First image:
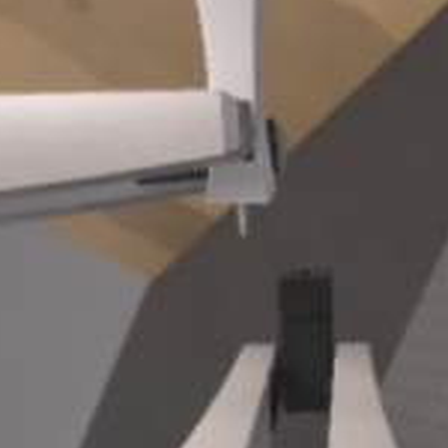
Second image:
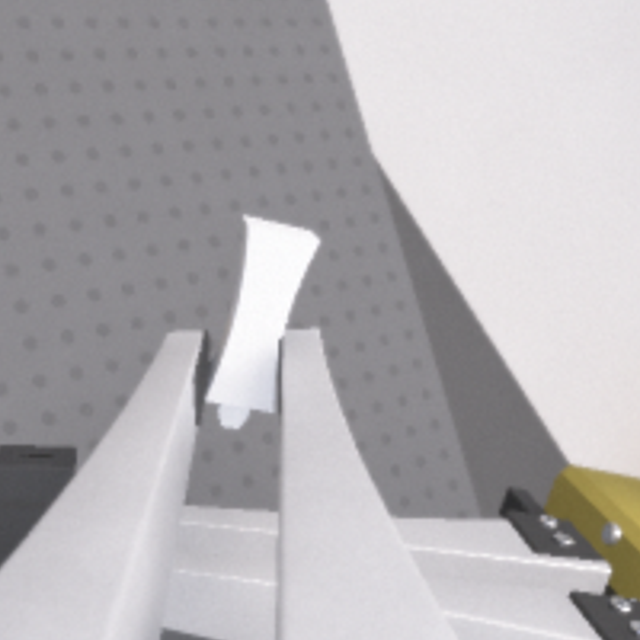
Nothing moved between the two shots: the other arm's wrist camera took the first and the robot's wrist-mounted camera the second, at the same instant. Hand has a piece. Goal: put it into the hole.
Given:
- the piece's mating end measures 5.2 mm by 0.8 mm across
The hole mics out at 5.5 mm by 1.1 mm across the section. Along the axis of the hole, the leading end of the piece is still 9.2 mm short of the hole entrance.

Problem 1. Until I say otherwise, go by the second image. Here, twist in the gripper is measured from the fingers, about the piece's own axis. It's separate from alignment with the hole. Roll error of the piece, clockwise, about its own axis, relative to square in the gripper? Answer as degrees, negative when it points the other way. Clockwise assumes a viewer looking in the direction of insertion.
-10.2

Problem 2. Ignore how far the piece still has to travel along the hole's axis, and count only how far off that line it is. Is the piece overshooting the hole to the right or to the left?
right

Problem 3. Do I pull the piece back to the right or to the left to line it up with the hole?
left

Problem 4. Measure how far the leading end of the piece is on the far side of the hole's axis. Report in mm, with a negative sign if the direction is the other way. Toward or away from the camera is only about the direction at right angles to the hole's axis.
-5

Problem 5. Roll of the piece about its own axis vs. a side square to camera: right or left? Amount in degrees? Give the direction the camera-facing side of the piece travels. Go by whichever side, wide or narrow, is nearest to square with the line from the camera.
Can't tell exactly from this view: somewhere between 23.0° left and 26.0° right. A closer look or another angle would help.

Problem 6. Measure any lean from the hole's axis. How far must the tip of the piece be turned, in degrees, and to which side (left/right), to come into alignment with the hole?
8.0 degrees, right

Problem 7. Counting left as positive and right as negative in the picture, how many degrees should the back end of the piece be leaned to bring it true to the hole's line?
8.0°

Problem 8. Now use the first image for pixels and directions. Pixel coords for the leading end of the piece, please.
x=244, y=233

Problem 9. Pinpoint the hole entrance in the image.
x=305, y=272

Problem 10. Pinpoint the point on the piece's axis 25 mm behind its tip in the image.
x=234, y=42

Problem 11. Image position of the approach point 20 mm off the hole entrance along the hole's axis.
x=302, y=154

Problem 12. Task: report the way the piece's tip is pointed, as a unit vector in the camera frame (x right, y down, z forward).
[0.01, 0.94, 0.35]

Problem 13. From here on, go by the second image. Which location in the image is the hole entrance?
x=35, y=455

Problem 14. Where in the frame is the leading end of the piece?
x=229, y=426

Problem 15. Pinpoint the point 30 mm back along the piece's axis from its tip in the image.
x=273, y=255

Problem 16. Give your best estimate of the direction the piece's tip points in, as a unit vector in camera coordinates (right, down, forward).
[-0.26, 0.94, 0.23]

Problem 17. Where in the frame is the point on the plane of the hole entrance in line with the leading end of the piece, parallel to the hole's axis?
x=224, y=477

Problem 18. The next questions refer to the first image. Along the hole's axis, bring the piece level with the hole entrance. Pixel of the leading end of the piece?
x=247, y=299

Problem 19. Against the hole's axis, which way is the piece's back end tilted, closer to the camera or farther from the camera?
Closer

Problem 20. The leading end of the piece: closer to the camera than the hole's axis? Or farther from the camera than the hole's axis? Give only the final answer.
Closer
